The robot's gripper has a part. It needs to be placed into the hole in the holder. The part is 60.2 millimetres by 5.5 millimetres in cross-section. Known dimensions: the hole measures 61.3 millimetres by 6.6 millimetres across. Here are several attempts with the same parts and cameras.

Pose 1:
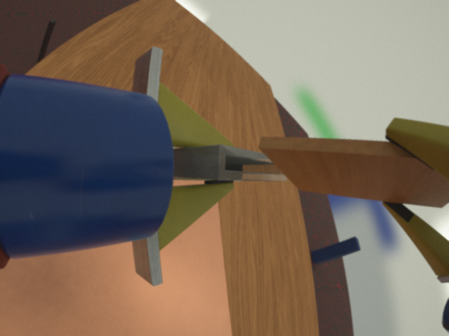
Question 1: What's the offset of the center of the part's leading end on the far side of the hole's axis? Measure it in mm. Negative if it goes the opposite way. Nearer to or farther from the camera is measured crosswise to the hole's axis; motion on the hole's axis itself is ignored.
2.5

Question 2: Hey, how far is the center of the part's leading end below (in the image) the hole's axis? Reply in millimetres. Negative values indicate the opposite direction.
1.1

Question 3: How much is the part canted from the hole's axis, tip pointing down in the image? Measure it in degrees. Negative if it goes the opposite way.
-4.6

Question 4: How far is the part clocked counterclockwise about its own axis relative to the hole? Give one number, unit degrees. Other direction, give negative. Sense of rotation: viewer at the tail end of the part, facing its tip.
-19.2

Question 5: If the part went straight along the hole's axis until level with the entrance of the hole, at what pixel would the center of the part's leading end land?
(263,168)

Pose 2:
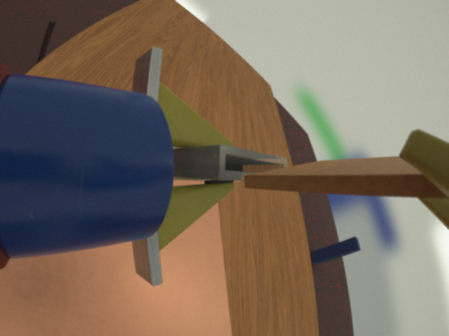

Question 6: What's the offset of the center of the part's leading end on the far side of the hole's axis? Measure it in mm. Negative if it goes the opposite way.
-0.2

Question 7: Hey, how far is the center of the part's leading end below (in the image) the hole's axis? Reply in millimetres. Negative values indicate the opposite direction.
2.6

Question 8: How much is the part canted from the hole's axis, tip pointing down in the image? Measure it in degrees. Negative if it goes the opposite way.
1.5

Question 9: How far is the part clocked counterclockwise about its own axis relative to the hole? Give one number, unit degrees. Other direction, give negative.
10.3

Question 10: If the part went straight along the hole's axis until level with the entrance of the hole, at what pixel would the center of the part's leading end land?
(261,171)

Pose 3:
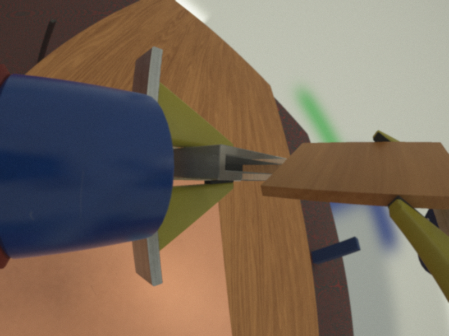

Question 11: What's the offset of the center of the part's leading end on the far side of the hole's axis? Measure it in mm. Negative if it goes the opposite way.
10.0

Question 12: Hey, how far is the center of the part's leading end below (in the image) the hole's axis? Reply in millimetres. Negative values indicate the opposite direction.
-1.2

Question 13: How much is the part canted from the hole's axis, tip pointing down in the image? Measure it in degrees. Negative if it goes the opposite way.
-1.2

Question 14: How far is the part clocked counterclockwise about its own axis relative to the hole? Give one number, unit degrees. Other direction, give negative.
27.7

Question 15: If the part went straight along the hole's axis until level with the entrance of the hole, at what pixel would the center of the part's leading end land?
(270,164)

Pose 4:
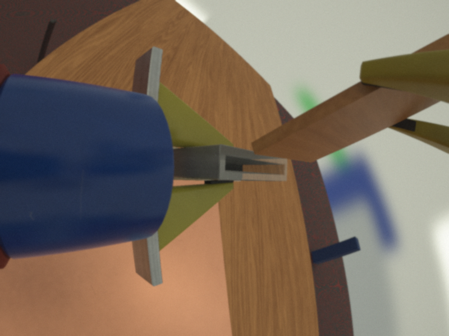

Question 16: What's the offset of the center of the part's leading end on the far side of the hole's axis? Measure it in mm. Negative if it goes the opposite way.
4.5

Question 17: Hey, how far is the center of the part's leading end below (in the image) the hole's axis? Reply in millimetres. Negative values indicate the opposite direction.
-6.5

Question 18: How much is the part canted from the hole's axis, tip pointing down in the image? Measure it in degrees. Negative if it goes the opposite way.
21.1

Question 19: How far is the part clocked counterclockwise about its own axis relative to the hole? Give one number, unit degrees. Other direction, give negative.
0.0

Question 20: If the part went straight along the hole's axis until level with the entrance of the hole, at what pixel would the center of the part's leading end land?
(265,155)
